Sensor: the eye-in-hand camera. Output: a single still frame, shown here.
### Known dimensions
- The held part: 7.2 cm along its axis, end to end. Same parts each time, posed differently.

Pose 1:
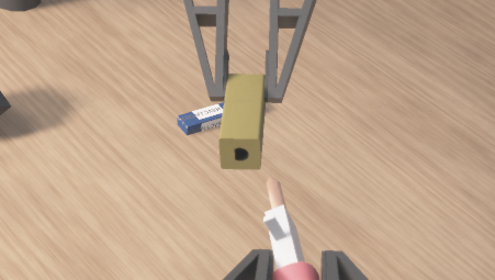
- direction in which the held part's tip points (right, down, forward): [-0.18, -0.69, 0.70]

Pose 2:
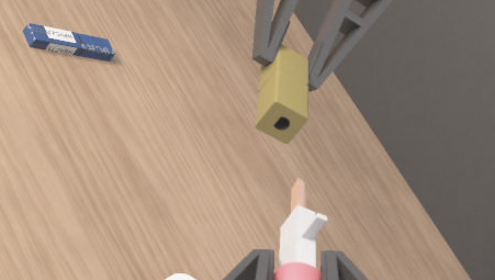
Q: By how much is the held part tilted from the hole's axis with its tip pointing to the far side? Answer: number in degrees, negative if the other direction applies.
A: 0
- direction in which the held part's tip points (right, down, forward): [0.01, -0.68, 0.73]

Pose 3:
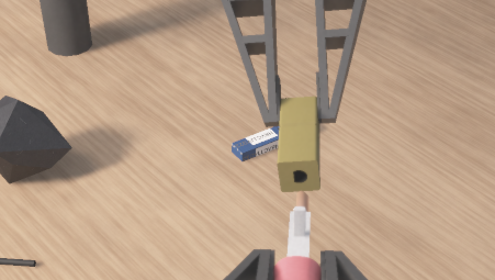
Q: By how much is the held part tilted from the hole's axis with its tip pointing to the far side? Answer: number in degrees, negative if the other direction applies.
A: +9
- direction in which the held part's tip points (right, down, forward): [0.03, -0.56, 0.83]

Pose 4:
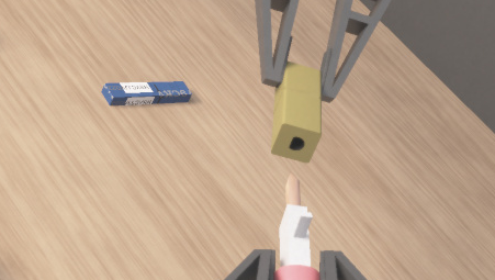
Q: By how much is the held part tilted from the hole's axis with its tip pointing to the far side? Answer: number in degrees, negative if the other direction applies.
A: -3
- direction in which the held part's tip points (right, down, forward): [-0.04, -0.73, 0.69]

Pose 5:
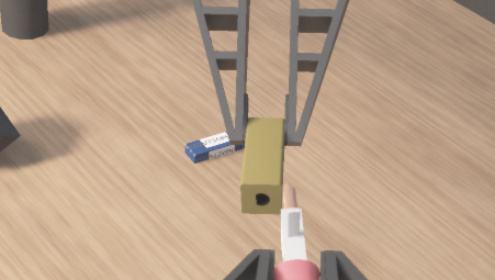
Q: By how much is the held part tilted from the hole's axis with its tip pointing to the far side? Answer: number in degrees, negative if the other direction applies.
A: +4
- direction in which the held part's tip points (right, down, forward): [-0.07, -0.63, 0.77]

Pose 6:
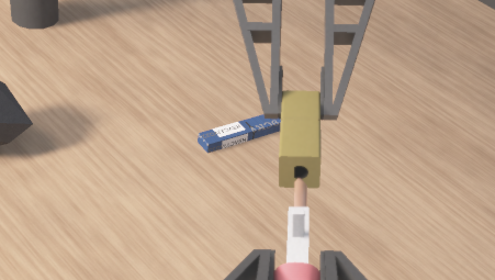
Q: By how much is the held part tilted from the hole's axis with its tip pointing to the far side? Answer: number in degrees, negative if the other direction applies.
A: 0
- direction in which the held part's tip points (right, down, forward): [0.01, -0.68, 0.73]

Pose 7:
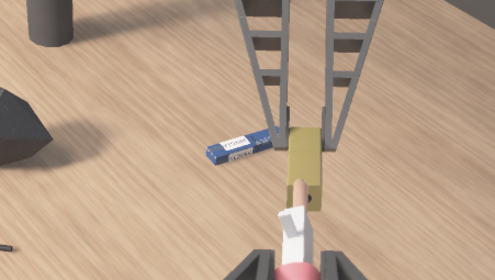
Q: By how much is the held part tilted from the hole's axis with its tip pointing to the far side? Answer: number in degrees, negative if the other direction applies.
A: 0
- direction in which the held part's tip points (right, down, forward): [0.01, -0.68, 0.73]

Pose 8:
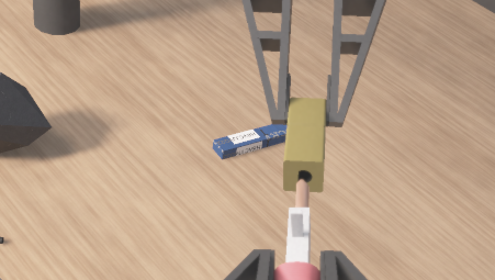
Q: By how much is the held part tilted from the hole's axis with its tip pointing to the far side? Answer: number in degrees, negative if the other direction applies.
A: 0
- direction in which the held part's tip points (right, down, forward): [0.03, -0.67, 0.74]
